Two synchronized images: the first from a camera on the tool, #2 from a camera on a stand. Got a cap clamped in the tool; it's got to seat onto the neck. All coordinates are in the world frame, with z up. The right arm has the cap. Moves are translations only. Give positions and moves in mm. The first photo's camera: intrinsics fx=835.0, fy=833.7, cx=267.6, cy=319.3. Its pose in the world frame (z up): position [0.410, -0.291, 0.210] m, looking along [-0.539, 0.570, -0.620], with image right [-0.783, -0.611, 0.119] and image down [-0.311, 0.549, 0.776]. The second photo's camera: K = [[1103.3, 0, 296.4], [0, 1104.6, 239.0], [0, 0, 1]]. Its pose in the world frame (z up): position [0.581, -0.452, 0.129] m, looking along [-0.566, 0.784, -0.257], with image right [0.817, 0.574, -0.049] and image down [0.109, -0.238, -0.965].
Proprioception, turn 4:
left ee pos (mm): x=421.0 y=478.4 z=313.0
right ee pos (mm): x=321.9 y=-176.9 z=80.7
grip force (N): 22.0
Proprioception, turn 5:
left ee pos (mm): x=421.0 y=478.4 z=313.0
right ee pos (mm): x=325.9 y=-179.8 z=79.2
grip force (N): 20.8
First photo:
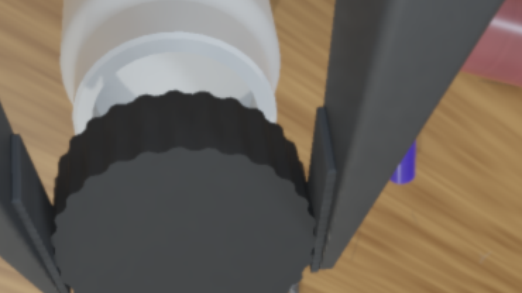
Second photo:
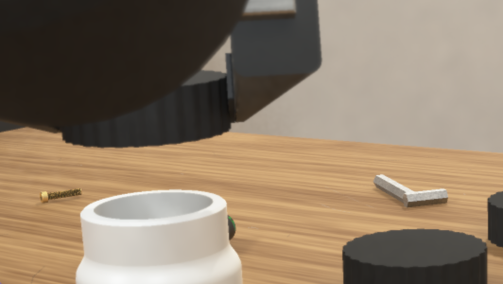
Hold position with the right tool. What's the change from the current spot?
x=0.0 y=0.0 z=0.0
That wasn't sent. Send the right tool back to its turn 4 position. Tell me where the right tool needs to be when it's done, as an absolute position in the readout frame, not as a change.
x=321.9 y=-176.9 z=80.7
